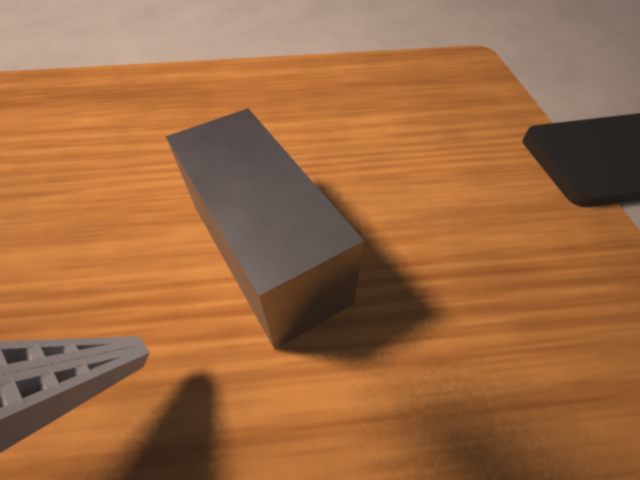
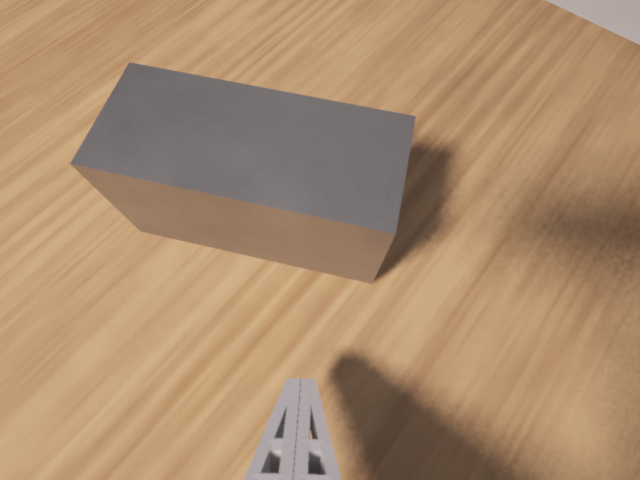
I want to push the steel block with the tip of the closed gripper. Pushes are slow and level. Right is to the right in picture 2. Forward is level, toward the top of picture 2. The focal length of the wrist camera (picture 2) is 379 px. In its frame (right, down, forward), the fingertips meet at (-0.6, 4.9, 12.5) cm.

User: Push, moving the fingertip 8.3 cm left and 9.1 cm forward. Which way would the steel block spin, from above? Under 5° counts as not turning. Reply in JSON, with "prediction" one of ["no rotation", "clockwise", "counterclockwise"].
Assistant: {"prediction": "clockwise"}

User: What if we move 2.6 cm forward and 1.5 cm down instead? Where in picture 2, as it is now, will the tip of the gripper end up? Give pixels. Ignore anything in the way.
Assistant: (304, 317)

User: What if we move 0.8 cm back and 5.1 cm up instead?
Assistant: (290, 424)

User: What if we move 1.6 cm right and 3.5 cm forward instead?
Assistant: (346, 284)

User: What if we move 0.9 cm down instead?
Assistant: (301, 388)
